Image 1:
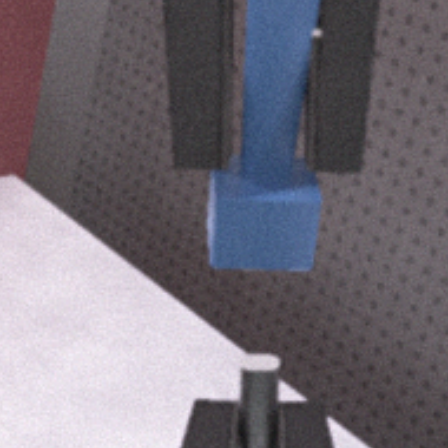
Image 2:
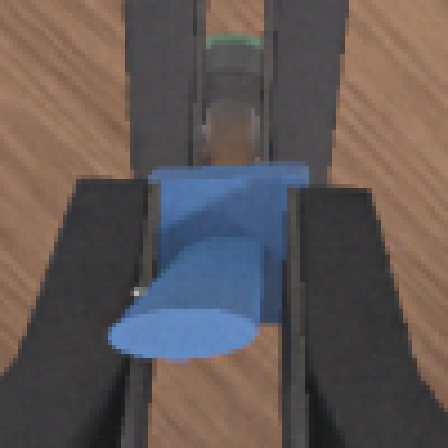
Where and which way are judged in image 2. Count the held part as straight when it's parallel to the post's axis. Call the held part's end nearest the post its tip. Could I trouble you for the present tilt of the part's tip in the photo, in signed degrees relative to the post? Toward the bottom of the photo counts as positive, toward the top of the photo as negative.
+6°
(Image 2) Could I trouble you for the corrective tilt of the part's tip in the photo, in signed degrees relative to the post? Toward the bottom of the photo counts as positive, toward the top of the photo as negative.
-6°
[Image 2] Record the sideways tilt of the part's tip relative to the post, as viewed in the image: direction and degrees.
Right, 4°
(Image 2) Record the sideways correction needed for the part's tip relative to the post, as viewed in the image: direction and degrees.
Left, 4°
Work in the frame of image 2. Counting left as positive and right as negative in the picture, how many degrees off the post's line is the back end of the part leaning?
4°
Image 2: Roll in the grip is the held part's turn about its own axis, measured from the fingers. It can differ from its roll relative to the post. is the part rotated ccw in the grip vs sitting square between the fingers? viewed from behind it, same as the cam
yes
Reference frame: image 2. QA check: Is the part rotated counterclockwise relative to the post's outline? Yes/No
Yes
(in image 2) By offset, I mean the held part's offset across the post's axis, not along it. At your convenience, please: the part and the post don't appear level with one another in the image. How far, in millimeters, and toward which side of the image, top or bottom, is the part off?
Toward the top, 1.6 mm
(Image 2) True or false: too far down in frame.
False
